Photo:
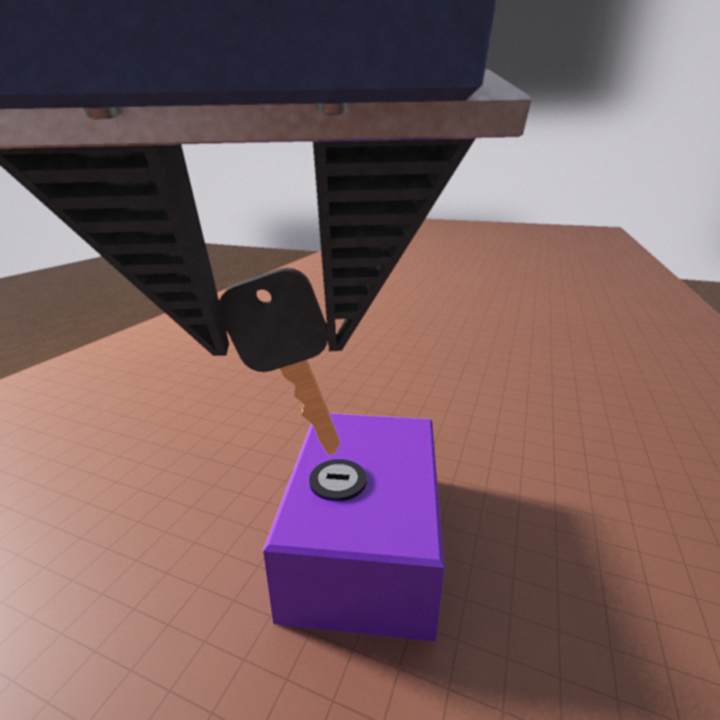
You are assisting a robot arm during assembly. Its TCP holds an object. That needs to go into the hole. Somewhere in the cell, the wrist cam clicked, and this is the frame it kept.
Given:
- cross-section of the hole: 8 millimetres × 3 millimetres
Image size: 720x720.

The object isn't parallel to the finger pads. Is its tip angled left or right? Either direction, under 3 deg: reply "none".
right

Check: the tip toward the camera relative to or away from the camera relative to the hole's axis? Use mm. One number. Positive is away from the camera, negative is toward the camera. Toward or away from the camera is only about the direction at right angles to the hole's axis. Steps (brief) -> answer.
Tip at (331, 452), hole at (337, 476)
Gap along the axis ≈ 19.3 mm
Pushed straight in, it lands at (333, 502)
Its miss has a component of 25.0 px toward the camera
Scale that way ≈ 2.11 px/mm
Offset = 25.0 / 2.11 = 11.8 mm
Answer: -11.8

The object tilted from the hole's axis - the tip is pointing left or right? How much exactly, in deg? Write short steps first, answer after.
Tip at (331, 452)
50 mm back along its center line: (264, 297)
If it were straight, that would be at (325, 287)
The difference has a component of 61.9 px left
At about 4.05 px/mm, that's 61.9 / 4.05 = 15.3 mm
Its rear end leans asin(15.3 / 50) = 18° that way, so its tip points right
Answer: right, 18 deg
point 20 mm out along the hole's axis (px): (336, 427)
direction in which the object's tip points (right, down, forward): [0.31, 0.86, 0.41]
